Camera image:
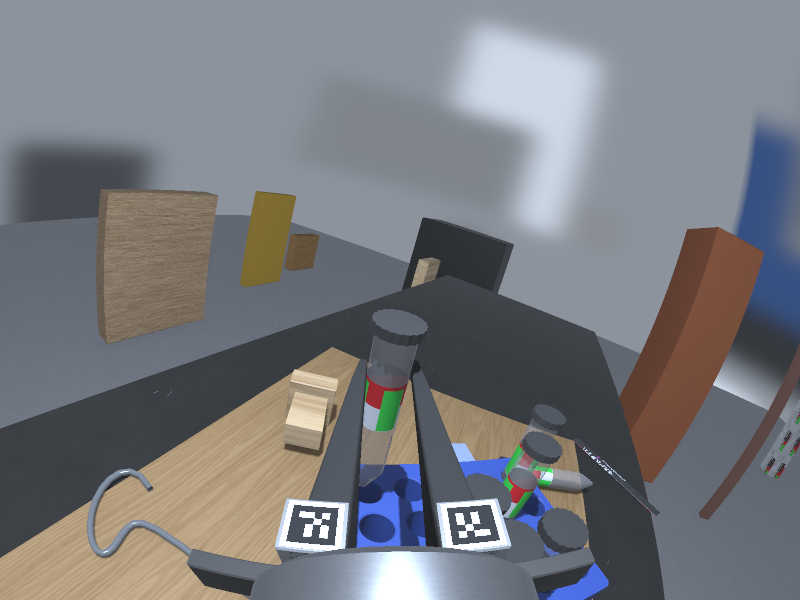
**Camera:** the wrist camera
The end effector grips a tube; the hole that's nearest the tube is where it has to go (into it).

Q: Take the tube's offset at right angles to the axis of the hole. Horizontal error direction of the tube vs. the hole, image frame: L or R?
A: L

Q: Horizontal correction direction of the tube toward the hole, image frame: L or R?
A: R

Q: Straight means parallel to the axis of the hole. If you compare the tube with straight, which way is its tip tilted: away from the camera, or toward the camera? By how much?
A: Away from the camera, 4.9 degrees

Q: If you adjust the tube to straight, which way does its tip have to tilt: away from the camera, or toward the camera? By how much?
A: Toward the camera, 4.9 degrees

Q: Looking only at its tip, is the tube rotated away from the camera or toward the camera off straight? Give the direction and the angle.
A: Away from the camera, 4.9°

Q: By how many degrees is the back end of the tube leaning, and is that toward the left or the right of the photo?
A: 2.7°, toward the left.

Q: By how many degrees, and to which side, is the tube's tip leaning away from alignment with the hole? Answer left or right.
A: 2.7 degrees, right

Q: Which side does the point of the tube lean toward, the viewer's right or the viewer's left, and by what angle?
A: The viewer's right, 2.7°
